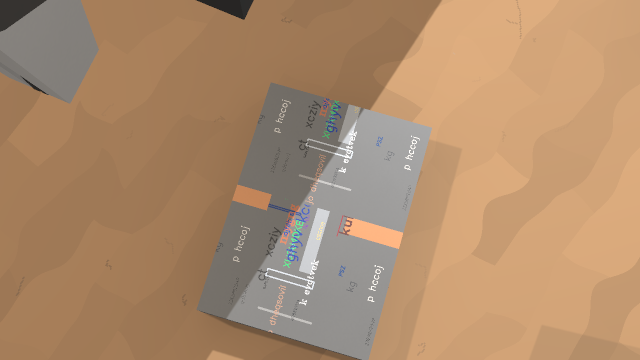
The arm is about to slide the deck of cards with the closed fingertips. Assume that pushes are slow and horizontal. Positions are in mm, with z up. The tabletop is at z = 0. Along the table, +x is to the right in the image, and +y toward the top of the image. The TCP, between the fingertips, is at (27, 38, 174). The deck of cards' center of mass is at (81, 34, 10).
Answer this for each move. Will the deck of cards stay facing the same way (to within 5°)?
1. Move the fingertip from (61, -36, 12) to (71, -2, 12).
Yes
